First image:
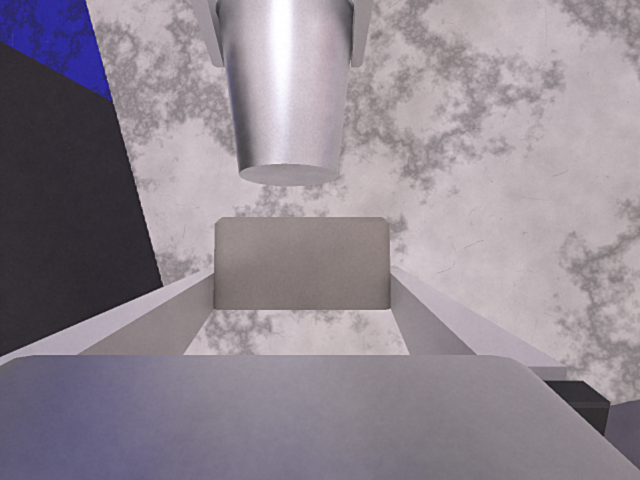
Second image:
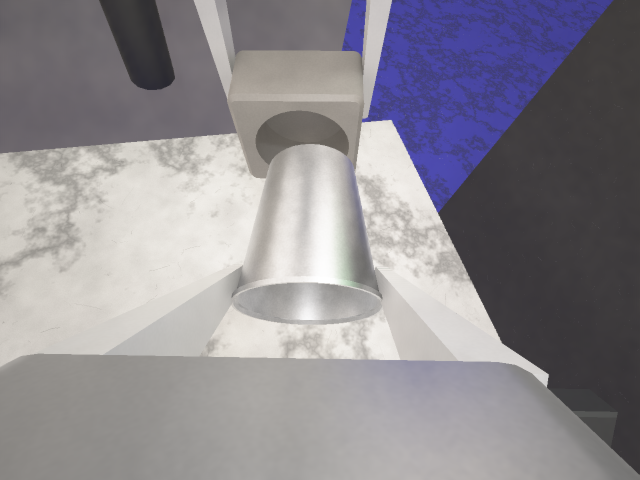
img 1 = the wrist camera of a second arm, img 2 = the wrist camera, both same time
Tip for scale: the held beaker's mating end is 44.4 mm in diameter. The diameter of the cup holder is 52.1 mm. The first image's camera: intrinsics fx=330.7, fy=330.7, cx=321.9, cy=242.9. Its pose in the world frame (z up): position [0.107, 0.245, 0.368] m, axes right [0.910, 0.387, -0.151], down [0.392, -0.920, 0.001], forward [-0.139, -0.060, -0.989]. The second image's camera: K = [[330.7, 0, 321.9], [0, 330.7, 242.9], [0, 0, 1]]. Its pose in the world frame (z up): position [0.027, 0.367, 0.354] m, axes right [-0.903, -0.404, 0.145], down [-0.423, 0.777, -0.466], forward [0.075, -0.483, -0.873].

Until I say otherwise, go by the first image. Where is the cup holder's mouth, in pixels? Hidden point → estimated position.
(302, 224)
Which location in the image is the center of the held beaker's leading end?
(288, 176)
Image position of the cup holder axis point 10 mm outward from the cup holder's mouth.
(302, 203)
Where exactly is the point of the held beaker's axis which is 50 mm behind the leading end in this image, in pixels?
(288, 69)
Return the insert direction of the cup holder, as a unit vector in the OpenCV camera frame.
[0.00, 1.00, -0.04]
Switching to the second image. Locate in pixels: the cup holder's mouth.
(302, 147)
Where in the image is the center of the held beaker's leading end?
(311, 174)
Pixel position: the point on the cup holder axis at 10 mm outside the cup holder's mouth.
(301, 161)
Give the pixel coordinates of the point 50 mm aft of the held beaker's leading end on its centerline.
(309, 263)
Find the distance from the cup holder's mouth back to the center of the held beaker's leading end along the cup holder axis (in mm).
21.8 mm
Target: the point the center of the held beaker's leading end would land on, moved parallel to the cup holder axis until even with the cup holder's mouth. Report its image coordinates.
(313, 142)
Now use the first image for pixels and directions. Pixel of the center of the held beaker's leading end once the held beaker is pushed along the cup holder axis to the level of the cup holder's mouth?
(288, 224)
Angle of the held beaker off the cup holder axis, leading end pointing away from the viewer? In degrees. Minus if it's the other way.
1
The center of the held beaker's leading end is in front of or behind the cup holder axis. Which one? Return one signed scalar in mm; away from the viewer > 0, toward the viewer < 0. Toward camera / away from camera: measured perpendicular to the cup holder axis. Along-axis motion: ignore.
-3.6
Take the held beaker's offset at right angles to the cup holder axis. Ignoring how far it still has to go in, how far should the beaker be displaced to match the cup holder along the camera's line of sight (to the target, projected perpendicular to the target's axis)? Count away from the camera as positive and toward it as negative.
+3.6 mm
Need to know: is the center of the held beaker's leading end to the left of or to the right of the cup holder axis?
left
